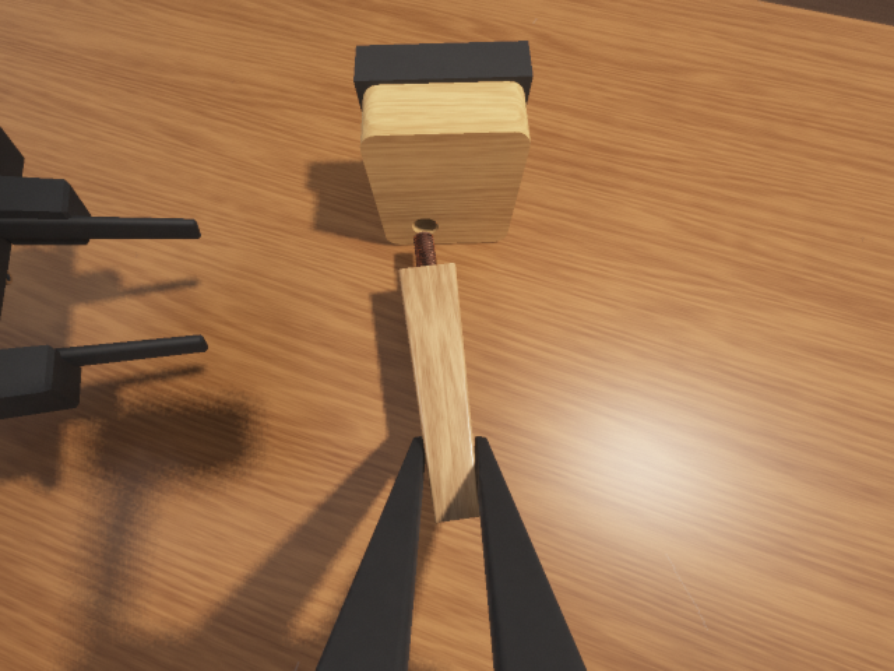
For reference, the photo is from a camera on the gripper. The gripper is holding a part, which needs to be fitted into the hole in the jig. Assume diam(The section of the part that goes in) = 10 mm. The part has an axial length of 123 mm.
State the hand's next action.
Tilt the part's back end 6° left, pivoting on its leading end. Move the part 1.1 mm right and 3.1 mm farther from the camera. Then guide it straight in.
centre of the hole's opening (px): (425, 226)
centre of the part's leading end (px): (423, 237)
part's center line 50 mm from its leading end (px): (435, 333)
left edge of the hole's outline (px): (413, 226)
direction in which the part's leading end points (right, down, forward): [-0.13, -0.94, 0.33]
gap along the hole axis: 8.1 mm
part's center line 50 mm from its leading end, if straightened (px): (424, 335)
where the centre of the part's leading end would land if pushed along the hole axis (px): (423, 222)
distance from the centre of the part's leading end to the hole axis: 3.3 mm
